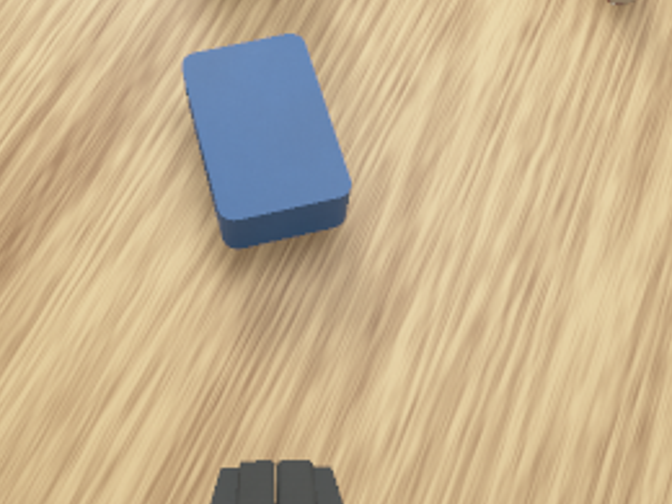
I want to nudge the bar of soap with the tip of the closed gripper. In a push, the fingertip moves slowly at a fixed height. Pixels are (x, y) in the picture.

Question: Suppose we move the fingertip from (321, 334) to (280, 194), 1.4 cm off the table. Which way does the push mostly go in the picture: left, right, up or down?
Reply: up

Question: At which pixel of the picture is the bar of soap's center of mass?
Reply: (264, 139)

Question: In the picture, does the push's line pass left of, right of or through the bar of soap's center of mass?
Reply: Through it

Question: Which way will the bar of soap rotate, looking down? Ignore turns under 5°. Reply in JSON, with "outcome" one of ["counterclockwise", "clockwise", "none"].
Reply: {"outcome": "none"}
